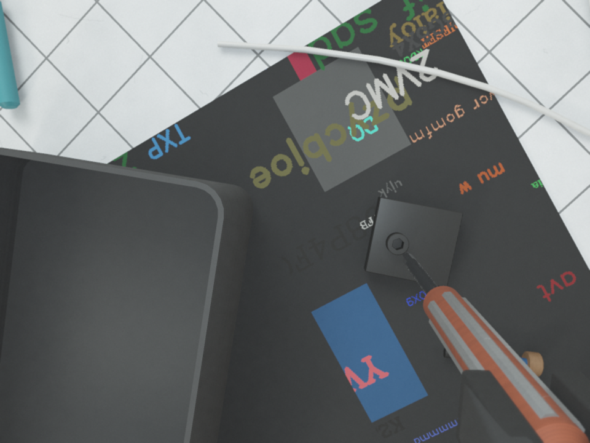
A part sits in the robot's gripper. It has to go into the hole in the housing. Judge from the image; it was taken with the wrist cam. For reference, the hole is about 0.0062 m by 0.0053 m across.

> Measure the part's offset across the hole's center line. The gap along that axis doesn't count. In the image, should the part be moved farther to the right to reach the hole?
No

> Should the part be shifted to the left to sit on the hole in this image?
Yes

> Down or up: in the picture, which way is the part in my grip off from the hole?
down

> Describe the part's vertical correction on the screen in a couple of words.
Move it up

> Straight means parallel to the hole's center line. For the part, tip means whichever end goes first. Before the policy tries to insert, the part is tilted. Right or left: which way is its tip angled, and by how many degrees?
Left, 5 degrees

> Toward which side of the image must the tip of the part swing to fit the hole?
Right

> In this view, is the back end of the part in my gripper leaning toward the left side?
No

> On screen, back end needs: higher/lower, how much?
Higher, 9°

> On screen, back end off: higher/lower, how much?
Lower, 9°

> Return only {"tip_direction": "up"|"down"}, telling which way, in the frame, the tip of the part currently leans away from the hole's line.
{"tip_direction": "up"}

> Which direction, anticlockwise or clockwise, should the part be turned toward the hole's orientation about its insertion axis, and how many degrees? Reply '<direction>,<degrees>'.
clockwise,10

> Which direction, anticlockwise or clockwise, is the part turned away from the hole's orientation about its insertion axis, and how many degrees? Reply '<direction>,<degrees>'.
anticlockwise,10

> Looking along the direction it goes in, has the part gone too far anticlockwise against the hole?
Yes
